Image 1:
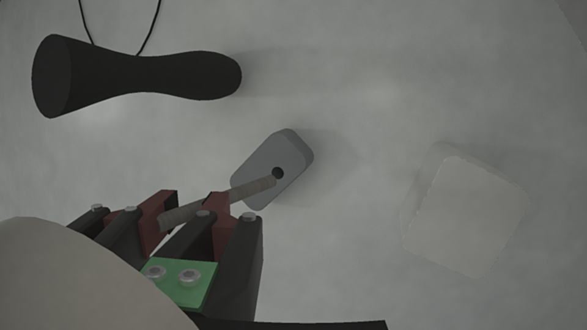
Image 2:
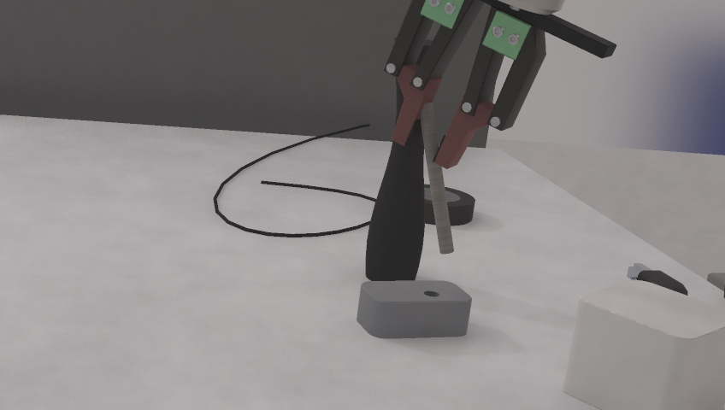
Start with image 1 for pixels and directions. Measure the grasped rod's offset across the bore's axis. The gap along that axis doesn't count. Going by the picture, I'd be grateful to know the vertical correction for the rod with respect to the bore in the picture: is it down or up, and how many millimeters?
Down, 1.7 mm
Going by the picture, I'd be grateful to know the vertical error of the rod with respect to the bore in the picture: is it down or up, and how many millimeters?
Up, 1.7 mm
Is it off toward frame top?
Yes
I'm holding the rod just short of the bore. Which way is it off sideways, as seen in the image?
Right.
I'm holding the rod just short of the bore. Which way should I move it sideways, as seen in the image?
Left.
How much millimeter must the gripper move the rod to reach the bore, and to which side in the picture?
4.1 mm to the left
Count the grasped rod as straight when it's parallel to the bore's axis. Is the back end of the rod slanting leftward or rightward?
It slants leftward.
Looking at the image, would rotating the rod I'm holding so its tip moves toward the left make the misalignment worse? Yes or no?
No
